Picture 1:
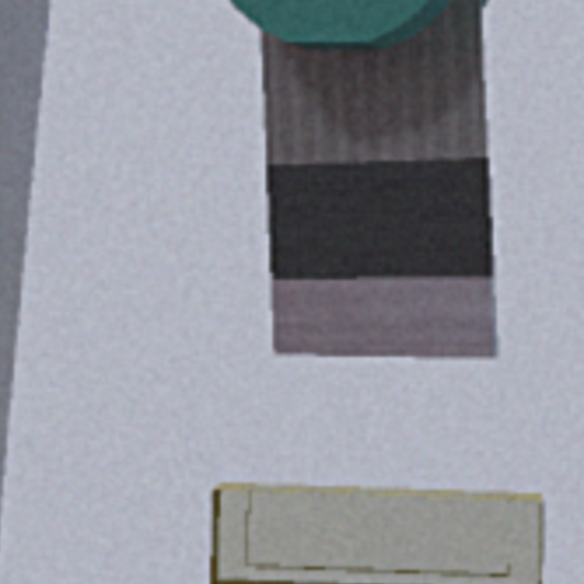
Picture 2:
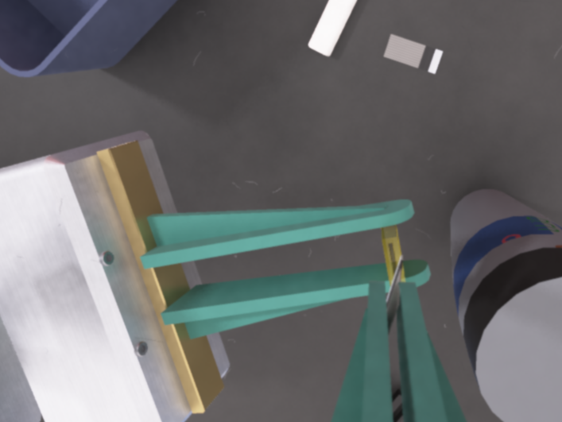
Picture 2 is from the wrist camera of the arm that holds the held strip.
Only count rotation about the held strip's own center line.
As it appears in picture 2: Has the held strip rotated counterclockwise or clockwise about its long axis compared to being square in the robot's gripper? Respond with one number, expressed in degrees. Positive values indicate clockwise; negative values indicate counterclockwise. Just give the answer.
15
